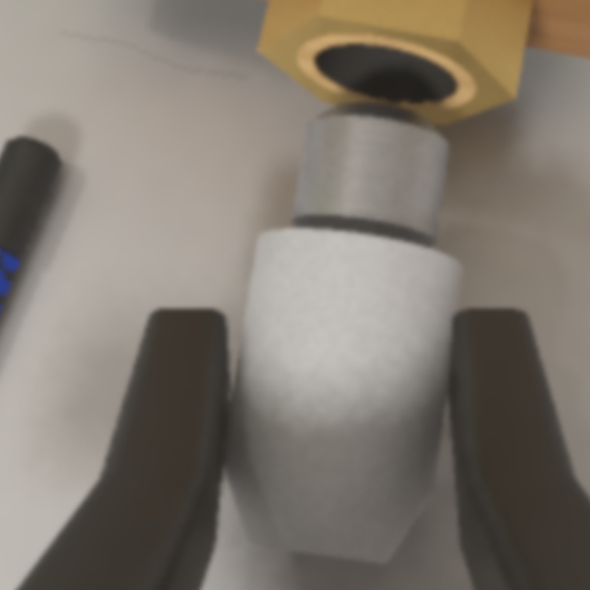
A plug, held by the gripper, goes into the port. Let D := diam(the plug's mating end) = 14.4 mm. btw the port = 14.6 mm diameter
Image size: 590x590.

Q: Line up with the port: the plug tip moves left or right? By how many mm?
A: 0 mm
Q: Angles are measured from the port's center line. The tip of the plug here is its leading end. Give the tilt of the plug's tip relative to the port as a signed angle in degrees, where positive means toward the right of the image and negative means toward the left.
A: -3°
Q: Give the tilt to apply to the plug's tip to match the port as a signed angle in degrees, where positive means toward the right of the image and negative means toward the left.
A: +3°
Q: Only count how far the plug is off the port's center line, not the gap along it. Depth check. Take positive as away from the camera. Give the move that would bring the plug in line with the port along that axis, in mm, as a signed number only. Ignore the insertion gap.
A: -4
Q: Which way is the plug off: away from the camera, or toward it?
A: away
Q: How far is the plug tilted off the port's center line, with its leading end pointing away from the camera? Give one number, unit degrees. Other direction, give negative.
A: -4
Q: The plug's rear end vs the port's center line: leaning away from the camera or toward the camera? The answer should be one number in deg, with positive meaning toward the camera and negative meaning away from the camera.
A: -4
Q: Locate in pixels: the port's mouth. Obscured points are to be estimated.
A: (385, 74)
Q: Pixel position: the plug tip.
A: (380, 117)
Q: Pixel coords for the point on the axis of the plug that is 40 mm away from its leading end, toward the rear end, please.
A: (319, 528)
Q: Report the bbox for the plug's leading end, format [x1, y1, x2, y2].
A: [331, 101, 430, 132]
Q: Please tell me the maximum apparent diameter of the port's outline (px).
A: 148 px
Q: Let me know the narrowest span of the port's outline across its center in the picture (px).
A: 55 px
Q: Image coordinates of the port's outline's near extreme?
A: (391, 46)
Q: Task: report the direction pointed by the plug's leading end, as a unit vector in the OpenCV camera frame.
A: [0.14, -0.95, 0.26]
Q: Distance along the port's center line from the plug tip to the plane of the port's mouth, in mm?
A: 3 mm
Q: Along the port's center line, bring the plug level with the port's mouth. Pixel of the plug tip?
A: (387, 88)
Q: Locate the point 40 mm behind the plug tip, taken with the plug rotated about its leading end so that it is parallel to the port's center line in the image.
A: (297, 523)
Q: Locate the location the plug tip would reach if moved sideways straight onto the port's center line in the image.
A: (379, 104)
